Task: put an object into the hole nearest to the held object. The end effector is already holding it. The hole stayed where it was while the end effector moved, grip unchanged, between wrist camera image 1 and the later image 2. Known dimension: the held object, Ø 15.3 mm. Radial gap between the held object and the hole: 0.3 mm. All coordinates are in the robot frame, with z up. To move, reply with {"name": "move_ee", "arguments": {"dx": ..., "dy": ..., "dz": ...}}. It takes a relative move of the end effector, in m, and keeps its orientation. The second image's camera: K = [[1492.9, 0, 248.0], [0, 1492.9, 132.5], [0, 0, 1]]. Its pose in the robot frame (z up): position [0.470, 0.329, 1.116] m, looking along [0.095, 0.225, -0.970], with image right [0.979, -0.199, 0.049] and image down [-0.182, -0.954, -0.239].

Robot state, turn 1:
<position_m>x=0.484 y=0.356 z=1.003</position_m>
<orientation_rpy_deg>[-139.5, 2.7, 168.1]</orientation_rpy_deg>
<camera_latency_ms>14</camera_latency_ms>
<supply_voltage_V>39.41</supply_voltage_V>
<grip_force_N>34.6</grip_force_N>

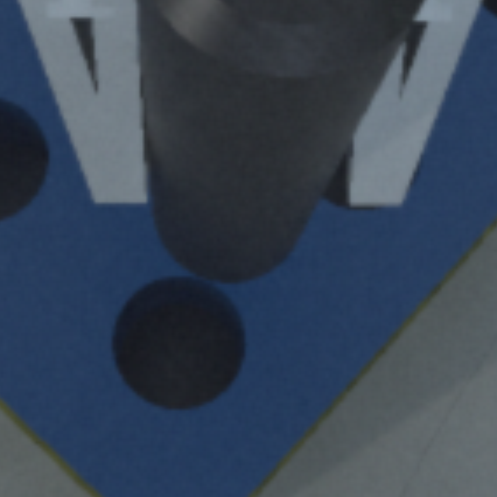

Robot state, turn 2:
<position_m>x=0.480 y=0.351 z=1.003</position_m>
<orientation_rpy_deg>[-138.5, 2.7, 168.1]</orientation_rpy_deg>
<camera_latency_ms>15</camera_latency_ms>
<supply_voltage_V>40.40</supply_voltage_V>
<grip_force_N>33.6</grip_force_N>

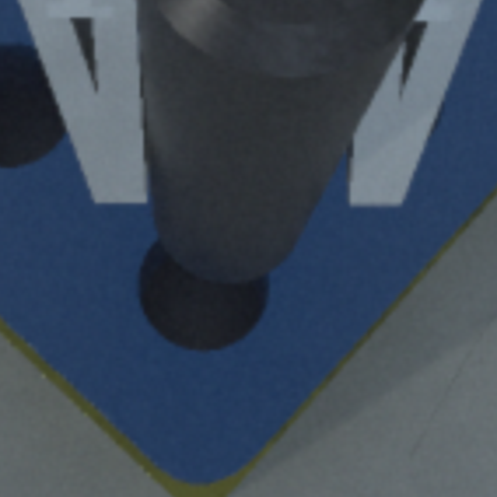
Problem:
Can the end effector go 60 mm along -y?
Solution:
{"name": "move_ee", "arguments": {"dx": 0.000, "dy": -0.060, "dz": 0.000}}
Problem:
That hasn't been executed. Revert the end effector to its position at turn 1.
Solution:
{"name": "move_ee", "arguments": {"dx": 0.004, "dy": 0.005, "dz": 0.000}}
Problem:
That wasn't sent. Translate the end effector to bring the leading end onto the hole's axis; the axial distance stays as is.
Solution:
{"name": "move_ee", "arguments": {"dx": -0.002, "dy": -0.003, "dz": 0.000}}
